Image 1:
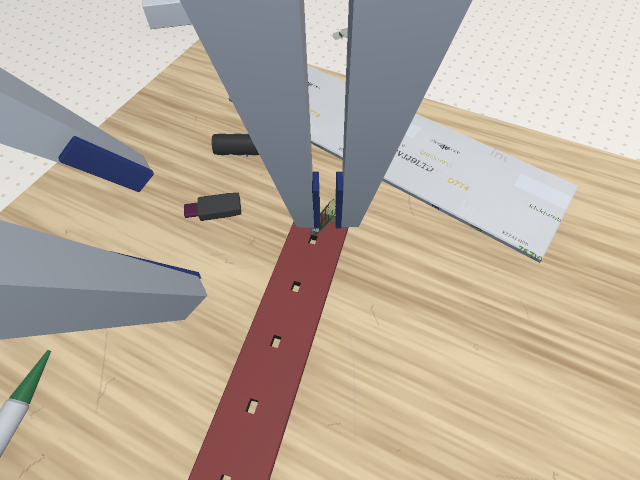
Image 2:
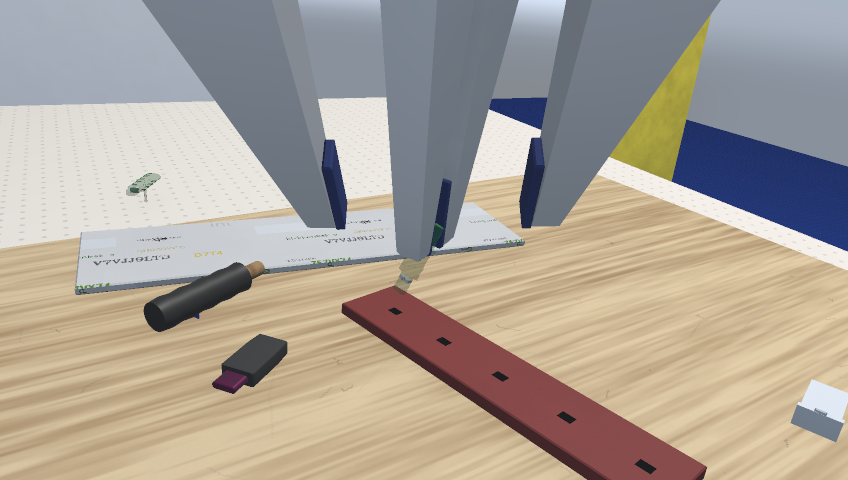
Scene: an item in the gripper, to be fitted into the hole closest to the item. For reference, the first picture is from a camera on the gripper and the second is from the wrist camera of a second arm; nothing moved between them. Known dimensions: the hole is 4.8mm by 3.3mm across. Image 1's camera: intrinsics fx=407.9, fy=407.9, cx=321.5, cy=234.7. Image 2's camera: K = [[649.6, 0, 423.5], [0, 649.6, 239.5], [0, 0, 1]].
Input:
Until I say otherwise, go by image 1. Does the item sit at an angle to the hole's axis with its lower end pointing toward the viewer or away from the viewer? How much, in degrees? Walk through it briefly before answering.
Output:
Lower end at (312, 230)
20 mm back along its center line: (325, 216)
If it were straight, that would be at (311, 203)
The difference has a component of 10.9 px toward the viewer
At about 1.98 px/mm, that's 10.9 / 1.98 = 5.5 mm
Its upper end leans asin(5.5 / 20) = 16° that way, so its lower end points away from the viewer
Final answer: 16° away
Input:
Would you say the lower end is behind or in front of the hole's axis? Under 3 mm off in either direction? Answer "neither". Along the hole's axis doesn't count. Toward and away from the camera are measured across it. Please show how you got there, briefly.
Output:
Image 1: lower end at (312, 230), hole at (312, 239)
Image 2: lower end at (399, 291), hole at (395, 311)
Let g be the gap along the axis, d the offset away from image 1's camera, and s the offset to the right in image 1
s ≈ -0.1 mm
In image 1 it looks 3.8 mm out along the axis: 0.55 g + 0.84 d = 3.8
In image 2 it looks 7.1 mm out along the axis: 0.87 g + 0.24 d + 0.43 s = 7.1
Solving: g = 8.5 mm, d = -1.0 mm
Final answer: neither
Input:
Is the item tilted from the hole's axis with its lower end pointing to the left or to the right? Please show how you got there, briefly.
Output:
Lower end at (312, 230)
20 mm back along its center line: (325, 216)
If it were straight, that would be at (311, 203)
The difference has a component of 13.7 px to the right
At about 2.48 px/mm, that's 13.7 / 2.48 = 5.5 mm
Its upper end leans asin(5.5 / 20) = 16° that way, so its lower end points to the left
Final answer: Left
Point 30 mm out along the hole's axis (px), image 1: (311, 198)
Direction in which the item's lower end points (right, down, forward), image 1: [-0.29, 0.29, 0.91]
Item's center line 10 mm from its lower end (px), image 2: (411, 267)
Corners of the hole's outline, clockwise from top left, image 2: (387, 309), (394, 307), (402, 312), (396, 315)
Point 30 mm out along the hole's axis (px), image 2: (400, 235)
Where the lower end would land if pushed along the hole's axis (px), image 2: (397, 312)
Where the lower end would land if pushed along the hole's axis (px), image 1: (312, 241)
